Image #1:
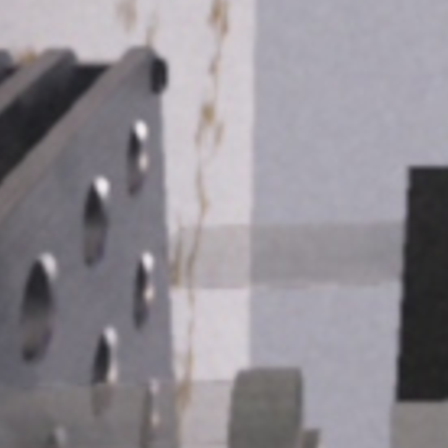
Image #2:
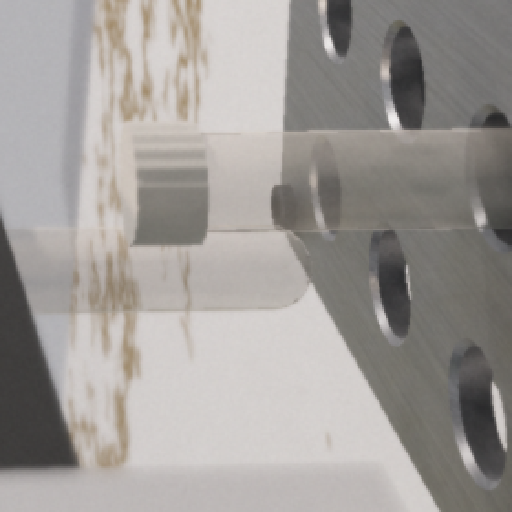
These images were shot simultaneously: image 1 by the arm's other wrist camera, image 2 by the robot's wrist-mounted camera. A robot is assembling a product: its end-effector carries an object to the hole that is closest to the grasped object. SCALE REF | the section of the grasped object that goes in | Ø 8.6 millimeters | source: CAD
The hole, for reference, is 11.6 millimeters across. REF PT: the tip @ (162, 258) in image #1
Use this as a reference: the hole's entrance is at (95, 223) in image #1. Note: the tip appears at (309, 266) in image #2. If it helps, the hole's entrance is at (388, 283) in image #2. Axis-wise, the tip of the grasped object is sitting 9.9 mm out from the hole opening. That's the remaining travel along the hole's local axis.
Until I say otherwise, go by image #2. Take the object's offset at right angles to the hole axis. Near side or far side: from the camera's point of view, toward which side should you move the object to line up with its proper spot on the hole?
Far side
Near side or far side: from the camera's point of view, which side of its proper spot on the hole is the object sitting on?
Near side
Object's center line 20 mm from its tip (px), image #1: (305, 254)
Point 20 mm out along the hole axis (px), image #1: (237, 220)
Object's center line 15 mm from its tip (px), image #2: (169, 268)
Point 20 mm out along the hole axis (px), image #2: (207, 286)
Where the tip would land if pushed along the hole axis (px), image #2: (401, 264)
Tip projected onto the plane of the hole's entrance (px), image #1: (90, 259)
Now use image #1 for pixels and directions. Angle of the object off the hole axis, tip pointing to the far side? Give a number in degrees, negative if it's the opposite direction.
0
